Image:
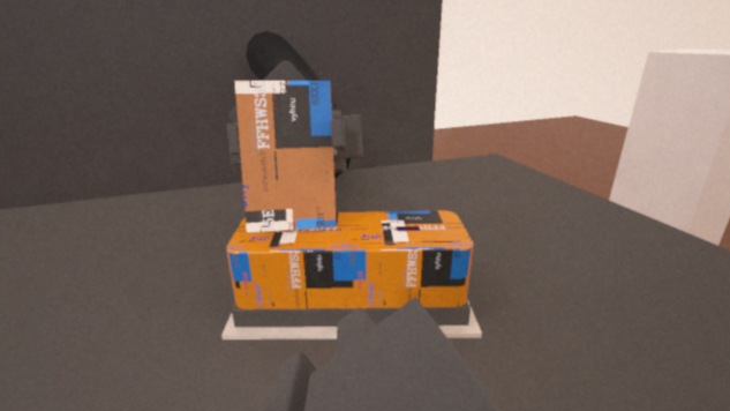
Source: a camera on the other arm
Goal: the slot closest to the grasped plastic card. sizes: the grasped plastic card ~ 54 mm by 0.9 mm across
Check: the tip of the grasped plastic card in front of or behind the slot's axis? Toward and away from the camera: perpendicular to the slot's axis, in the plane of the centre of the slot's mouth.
in front
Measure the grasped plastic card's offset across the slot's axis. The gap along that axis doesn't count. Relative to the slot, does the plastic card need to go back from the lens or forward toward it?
Back from the lens, 7 mm.
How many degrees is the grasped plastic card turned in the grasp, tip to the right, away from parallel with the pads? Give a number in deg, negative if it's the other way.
-1
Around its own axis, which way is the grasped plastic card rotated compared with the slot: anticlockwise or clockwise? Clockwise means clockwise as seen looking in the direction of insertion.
anticlockwise
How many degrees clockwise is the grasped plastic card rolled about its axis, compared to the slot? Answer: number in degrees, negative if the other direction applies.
-13
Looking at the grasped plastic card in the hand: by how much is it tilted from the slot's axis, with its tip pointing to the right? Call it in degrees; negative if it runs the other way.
-2
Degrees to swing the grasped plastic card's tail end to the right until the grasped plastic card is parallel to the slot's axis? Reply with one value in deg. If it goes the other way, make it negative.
-2
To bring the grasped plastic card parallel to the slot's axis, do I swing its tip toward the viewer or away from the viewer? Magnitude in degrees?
away, 15°
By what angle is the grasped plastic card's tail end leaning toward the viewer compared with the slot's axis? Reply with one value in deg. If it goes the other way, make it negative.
-15
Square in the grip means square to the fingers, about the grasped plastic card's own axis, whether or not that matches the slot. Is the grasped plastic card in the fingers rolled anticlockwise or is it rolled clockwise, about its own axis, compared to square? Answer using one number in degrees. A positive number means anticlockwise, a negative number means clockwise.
13
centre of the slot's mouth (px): (297, 230)
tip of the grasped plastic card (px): (292, 229)
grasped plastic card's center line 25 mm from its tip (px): (289, 188)
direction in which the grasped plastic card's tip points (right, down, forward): [0.04, 0.98, 0.18]
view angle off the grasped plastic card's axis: 81°
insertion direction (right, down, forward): [0.03, 0.90, 0.44]
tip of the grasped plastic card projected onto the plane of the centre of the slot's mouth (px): (292, 235)
